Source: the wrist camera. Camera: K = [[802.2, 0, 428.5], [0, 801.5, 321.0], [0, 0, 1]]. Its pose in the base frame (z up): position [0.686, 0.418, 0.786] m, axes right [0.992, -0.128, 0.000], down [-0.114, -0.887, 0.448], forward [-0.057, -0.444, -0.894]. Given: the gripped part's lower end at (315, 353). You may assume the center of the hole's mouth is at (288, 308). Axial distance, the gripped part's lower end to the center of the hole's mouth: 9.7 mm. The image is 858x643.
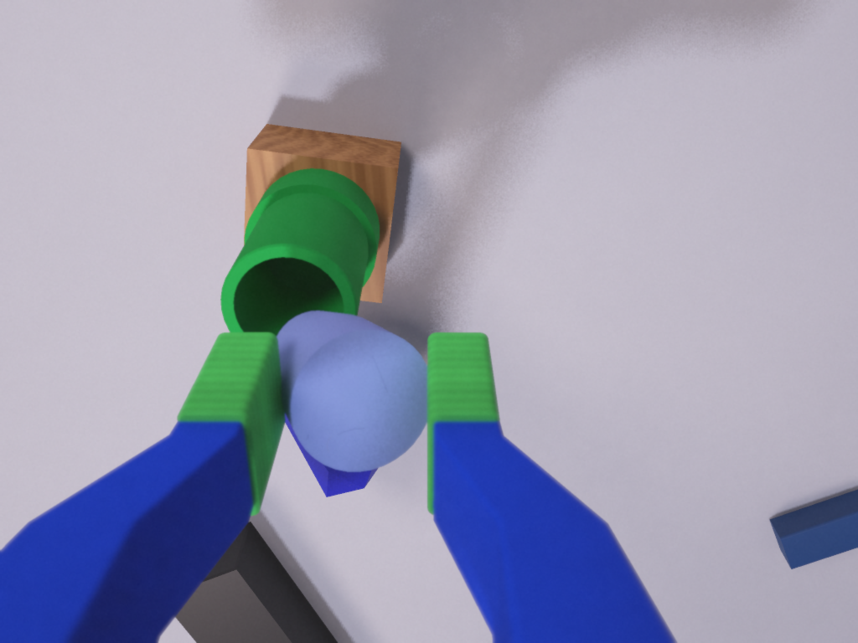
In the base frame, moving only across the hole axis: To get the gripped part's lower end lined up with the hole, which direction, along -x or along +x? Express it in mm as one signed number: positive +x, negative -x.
-6

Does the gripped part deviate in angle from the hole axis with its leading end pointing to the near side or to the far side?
far side

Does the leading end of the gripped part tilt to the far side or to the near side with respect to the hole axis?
far side

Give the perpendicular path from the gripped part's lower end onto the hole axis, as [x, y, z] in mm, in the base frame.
[-5.7, 5.9, 0.0]

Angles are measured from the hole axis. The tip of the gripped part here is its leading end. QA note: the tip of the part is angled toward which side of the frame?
Left

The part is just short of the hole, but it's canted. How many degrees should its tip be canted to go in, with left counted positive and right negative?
-16°

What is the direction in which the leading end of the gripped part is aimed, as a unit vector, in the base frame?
[-0.39, -0.18, -0.90]

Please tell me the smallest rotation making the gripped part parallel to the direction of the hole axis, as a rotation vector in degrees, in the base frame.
[10, -23, 0]

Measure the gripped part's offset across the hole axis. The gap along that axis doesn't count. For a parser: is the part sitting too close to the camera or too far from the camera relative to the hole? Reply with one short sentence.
It is too far from the camera.

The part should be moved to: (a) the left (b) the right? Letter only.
a

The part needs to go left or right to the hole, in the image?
Left

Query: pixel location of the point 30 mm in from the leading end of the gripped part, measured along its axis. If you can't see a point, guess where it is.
(359, 397)

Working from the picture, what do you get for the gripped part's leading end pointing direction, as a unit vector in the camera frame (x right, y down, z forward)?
[-0.37, -0.20, 0.91]

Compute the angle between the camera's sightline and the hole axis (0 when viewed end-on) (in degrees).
27°

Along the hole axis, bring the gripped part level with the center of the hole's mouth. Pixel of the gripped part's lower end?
(321, 330)
